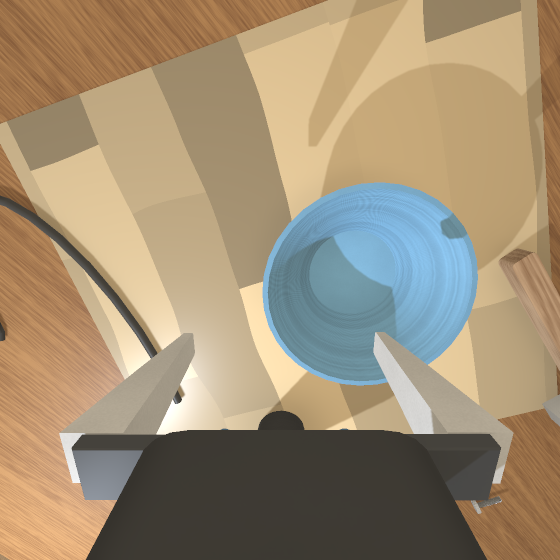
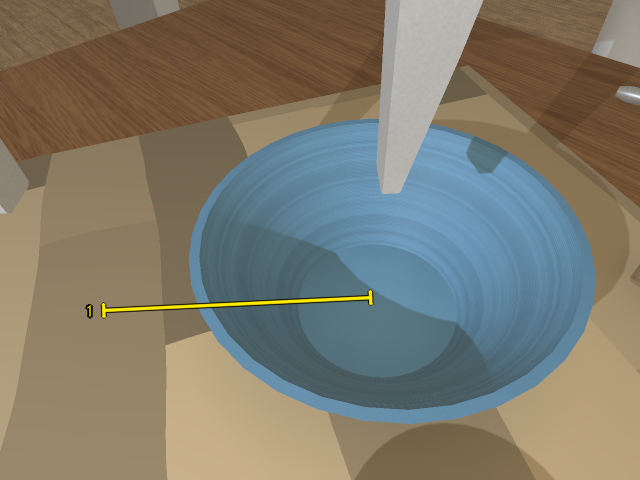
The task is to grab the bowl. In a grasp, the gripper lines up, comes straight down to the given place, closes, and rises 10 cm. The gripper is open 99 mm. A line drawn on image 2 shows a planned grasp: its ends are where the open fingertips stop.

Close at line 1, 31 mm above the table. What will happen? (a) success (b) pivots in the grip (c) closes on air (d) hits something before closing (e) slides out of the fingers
b
